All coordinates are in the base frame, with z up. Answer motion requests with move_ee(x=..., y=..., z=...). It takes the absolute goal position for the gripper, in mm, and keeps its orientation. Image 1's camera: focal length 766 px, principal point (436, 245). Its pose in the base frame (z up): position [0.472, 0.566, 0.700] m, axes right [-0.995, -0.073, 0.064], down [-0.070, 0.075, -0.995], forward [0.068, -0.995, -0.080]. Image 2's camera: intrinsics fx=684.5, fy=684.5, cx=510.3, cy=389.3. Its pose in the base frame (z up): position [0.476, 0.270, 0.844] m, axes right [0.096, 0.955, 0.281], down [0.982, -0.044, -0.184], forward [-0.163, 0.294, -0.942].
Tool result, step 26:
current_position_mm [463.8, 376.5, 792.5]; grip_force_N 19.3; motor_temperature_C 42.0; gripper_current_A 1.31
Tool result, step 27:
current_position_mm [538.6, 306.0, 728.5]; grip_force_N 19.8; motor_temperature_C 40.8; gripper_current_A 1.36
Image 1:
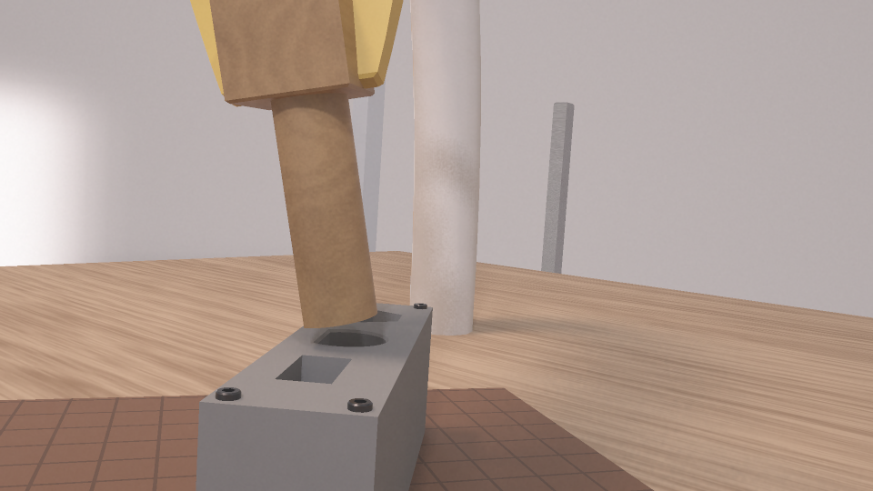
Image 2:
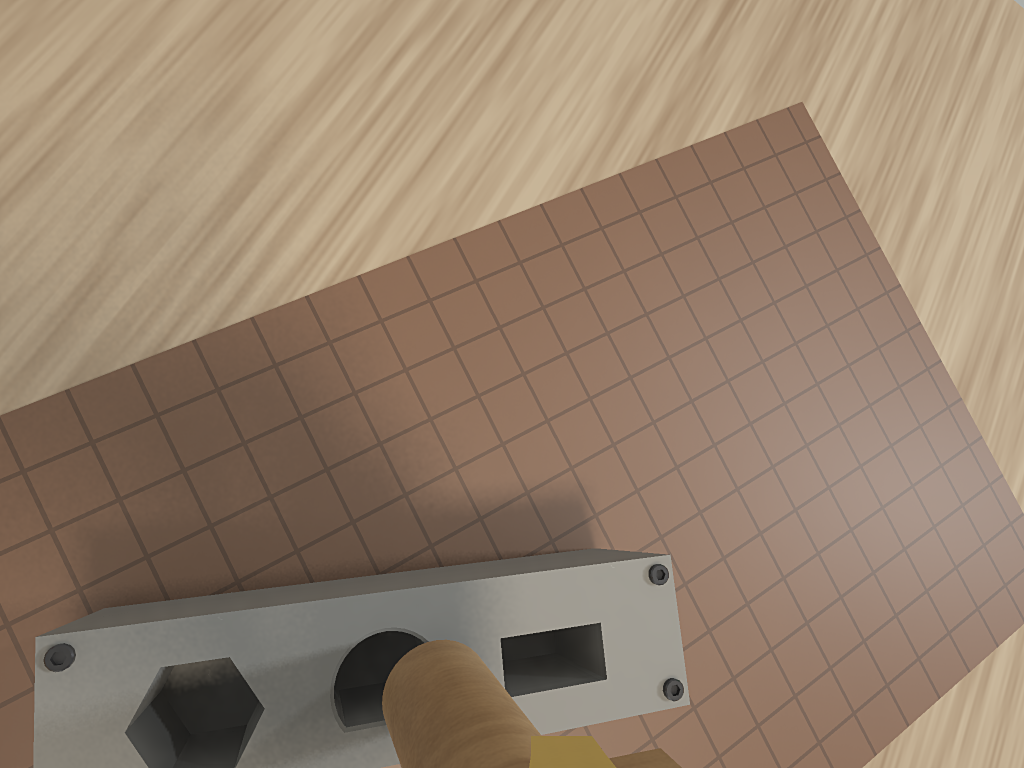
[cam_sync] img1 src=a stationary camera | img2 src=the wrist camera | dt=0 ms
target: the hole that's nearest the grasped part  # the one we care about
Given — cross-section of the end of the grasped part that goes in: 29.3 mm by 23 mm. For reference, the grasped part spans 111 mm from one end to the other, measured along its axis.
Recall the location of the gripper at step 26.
[463.8, 376.5, 792.5]

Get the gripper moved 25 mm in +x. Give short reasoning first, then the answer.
Now at [538.6, 306.0, 728.5]
Move by [25.0, 0.0, 0.0]
x: 538.6 + 25.0 = 563.6
y: 306.0 + 0.0 = 306.0
z: 728.5 + 0.0 = 728.5
Answer: move_ee(x=563.6, y=306.0, z=728.5)
